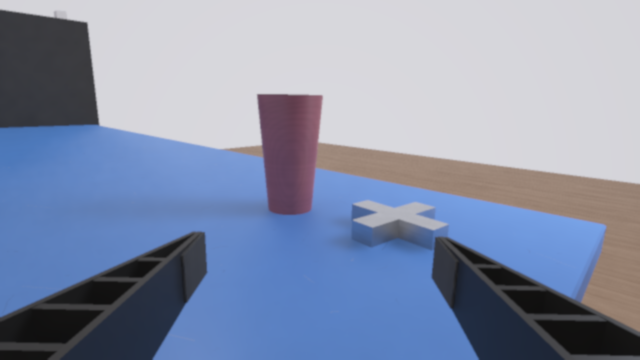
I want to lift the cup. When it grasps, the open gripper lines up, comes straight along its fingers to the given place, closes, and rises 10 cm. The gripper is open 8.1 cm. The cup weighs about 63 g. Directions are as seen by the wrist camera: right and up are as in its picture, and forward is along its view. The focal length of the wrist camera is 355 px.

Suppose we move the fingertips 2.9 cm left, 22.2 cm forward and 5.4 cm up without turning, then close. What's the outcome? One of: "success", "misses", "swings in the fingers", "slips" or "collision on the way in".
success

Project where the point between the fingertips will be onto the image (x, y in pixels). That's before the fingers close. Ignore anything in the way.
(290, 152)

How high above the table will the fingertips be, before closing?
6.0 cm
